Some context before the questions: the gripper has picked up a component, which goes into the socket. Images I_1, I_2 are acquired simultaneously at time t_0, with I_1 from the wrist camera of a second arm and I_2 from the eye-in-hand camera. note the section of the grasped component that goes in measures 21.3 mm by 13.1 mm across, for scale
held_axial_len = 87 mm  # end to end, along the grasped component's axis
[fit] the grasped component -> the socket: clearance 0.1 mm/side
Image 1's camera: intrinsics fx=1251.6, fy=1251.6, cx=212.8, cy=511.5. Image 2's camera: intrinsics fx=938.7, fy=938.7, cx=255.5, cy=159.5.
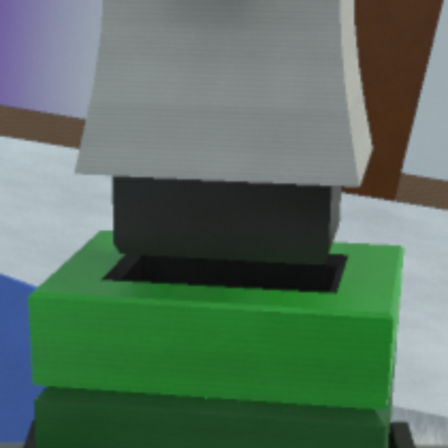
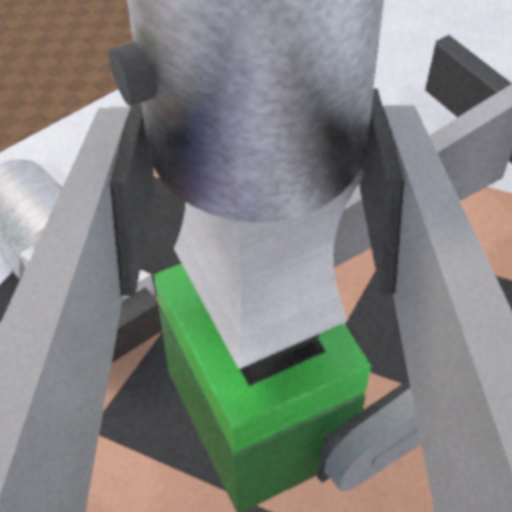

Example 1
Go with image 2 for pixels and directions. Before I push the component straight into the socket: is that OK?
Yes. It's lined up and straight, so guide it straight in.
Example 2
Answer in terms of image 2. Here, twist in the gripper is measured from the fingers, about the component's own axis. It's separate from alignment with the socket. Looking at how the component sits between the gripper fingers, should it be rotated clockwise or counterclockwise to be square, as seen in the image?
Clockwise
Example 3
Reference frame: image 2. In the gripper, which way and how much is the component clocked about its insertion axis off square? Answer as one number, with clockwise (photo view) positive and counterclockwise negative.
-26.0°
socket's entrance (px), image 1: [229, 267]
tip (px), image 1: [230, 244]
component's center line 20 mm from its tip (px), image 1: [233, 36]
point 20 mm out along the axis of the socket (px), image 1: [232, 63]
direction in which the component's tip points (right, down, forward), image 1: [-0.01, 0.90, 0.44]
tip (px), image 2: [258, 310]
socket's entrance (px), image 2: [258, 317]
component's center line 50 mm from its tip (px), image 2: [256, 115]
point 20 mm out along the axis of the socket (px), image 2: [257, 252]
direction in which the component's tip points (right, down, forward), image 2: [0.01, 0.67, 0.74]
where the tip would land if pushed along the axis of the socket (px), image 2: [258, 317]
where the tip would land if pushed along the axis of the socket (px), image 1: [229, 266]
